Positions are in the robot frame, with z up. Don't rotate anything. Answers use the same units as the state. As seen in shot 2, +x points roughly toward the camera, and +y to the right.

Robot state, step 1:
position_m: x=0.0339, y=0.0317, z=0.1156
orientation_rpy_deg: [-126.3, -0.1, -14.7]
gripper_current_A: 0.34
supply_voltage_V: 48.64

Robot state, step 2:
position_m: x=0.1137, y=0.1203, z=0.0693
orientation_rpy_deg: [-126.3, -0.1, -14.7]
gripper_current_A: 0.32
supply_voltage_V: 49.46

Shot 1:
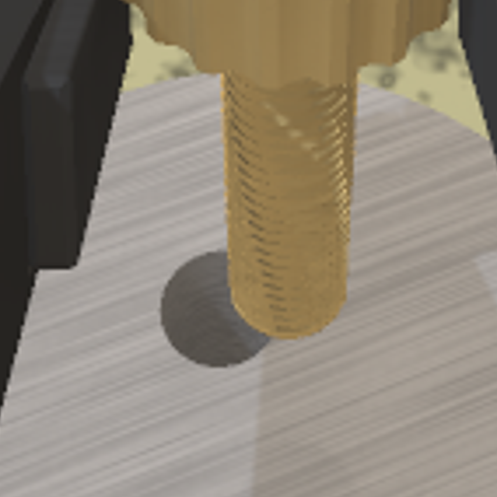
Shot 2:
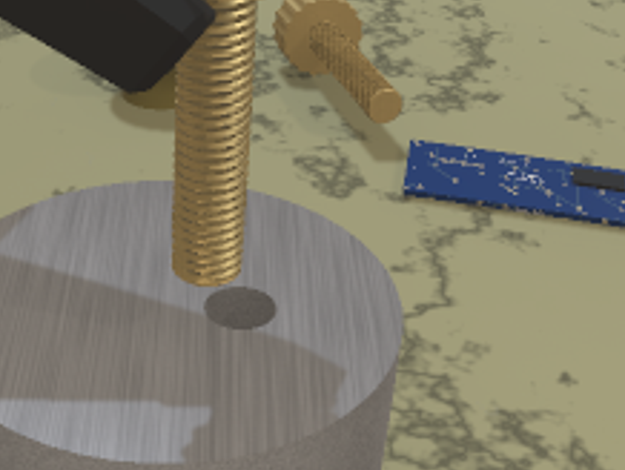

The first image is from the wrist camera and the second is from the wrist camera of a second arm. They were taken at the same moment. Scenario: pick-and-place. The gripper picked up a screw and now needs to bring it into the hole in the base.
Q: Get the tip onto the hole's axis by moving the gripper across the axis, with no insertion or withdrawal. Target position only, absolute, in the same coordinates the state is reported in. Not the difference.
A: x=0.1087, y=0.1249, z=0.0693

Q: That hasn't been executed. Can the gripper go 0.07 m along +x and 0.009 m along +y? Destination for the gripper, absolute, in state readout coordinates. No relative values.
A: x=0.1837, y=0.1293, z=0.0693
